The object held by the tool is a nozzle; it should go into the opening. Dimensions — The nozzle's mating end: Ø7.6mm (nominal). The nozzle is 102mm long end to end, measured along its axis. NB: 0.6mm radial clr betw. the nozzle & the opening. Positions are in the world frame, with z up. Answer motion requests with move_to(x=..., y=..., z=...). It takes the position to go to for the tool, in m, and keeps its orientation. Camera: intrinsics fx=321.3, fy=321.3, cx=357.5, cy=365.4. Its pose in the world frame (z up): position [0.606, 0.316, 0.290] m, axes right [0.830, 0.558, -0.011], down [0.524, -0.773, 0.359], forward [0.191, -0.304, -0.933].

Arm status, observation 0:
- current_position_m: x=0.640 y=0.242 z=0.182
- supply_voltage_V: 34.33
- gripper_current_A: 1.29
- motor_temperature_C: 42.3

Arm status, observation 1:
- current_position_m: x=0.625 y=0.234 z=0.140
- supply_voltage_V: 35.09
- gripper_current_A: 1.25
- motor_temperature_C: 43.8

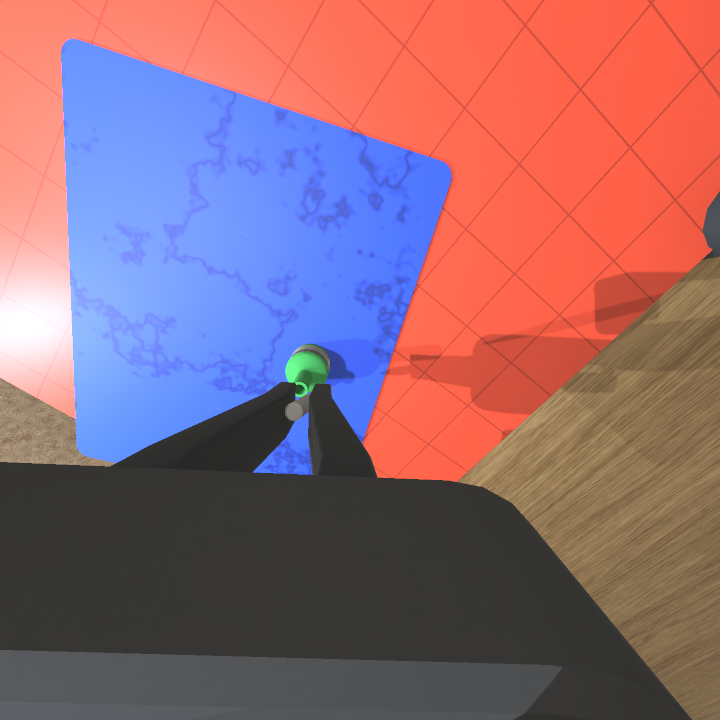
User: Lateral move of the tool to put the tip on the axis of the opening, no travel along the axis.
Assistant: move_to(x=0.607, y=0.215, z=0.140)
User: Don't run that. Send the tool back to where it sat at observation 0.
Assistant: move_to(x=0.640, y=0.242, z=0.182)
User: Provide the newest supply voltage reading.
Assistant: 35.09 V
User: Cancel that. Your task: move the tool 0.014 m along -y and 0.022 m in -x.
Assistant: move_to(x=0.603, y=0.220, z=0.140)
